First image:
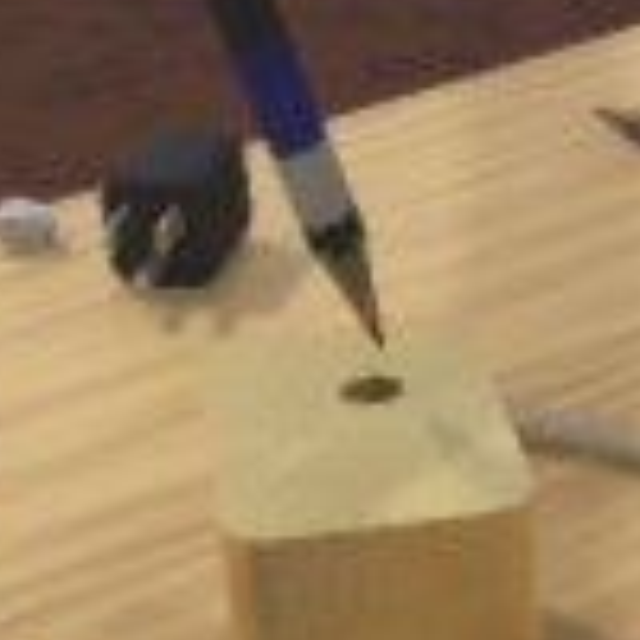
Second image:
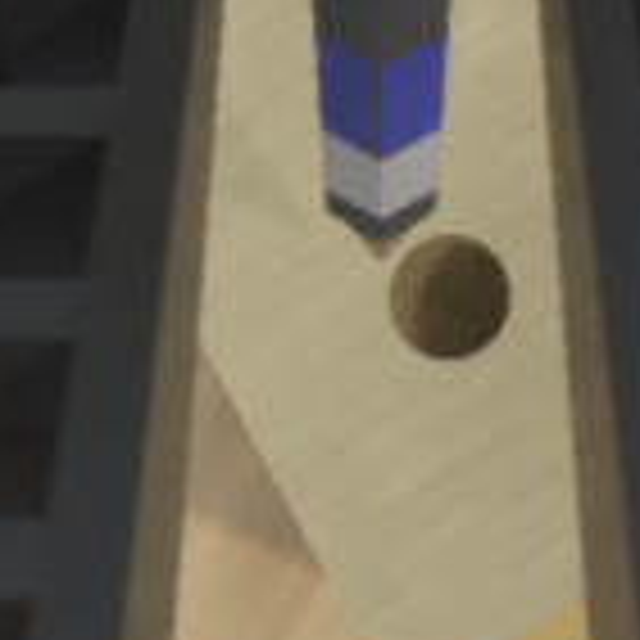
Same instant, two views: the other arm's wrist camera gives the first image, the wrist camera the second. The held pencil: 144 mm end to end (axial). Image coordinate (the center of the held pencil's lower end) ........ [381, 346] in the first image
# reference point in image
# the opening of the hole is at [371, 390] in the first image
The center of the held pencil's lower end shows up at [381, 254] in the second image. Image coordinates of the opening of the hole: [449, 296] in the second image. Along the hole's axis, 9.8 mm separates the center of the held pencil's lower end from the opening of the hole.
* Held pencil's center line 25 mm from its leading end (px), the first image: [327, 215]
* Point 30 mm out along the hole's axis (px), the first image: [358, 225]
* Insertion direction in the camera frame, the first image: [0.06, 0.86, 0.51]
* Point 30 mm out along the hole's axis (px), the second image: [362, 244]
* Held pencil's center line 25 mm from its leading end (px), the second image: [381, 155]
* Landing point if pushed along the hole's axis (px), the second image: [408, 270]
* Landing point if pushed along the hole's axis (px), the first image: [385, 398]
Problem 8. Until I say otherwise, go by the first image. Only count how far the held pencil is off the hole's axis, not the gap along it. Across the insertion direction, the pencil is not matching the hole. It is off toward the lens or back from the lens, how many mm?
Toward the lens, 3.6 mm.
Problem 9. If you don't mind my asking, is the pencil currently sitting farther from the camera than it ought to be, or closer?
closer
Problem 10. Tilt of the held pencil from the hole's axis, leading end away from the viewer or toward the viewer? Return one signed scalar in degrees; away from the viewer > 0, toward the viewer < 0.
1.5
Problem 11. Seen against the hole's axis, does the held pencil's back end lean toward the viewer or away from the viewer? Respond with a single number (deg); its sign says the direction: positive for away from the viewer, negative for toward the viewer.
-1.5
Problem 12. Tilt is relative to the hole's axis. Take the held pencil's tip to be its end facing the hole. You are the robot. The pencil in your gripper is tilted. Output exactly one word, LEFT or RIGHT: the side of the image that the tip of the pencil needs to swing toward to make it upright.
LEFT
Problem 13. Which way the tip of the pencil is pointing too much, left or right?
It points too much to the right.
